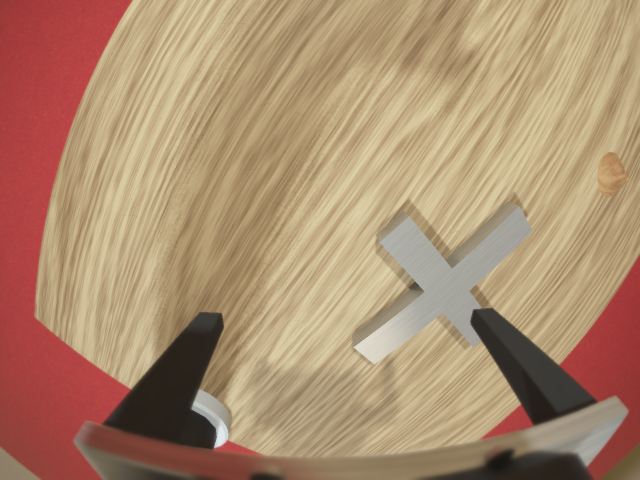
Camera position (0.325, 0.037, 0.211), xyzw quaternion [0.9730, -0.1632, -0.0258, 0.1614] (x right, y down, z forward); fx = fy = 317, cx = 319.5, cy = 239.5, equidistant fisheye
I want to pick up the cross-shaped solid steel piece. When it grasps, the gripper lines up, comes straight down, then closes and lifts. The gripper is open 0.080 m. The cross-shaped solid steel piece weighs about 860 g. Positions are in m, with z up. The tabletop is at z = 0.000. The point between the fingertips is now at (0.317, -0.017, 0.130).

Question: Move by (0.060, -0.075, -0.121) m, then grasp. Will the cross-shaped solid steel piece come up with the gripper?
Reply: Yes
